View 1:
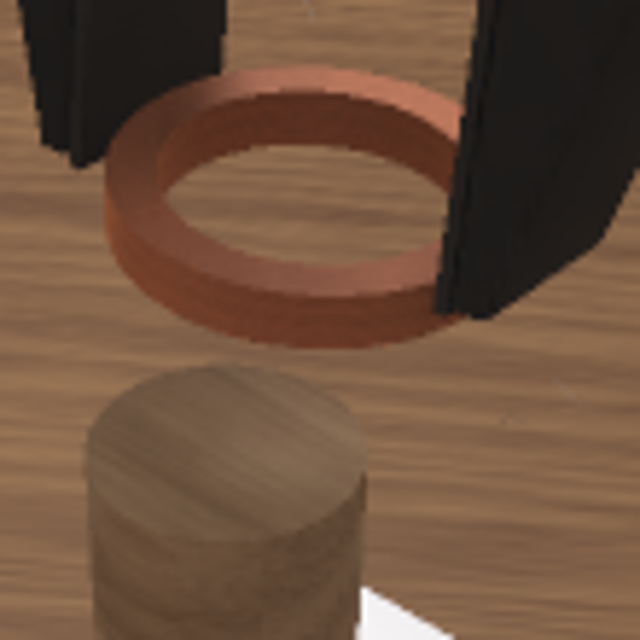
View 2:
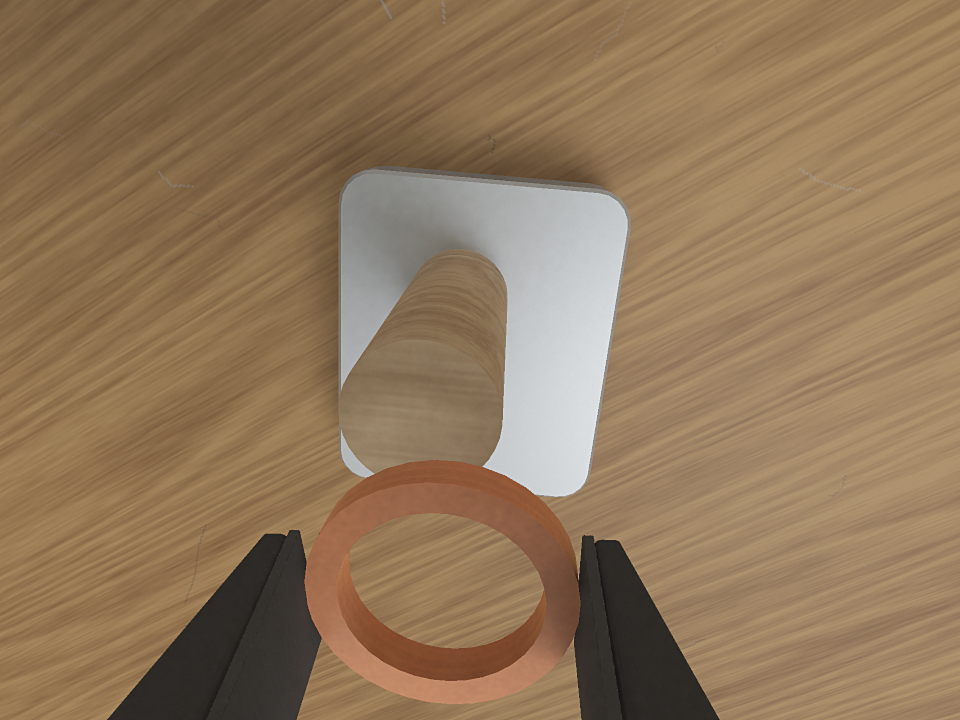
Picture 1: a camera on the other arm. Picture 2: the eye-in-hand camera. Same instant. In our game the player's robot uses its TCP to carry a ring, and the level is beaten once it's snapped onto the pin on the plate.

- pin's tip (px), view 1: (226, 449)
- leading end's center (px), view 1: (312, 228)
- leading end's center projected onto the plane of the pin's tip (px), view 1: (309, 328)
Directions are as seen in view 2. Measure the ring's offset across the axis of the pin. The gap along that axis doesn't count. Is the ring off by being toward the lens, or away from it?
Away from the lens, 14 mm.
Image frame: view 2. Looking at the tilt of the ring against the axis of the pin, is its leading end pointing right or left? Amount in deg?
right, 2 deg
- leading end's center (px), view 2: (446, 572)
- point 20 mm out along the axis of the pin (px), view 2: (387, 515)
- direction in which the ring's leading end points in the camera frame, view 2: [0.08, -0.36, 0.93]
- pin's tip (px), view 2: (420, 417)
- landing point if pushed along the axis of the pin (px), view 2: (453, 526)
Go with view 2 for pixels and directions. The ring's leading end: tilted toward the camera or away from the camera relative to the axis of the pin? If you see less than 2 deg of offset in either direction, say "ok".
ok
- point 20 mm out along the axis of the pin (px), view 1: (225, 204)
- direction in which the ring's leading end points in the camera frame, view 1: [-0.06, 0.74, 0.67]
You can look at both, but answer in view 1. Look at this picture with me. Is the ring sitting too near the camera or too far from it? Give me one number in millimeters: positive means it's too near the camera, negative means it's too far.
-15 mm
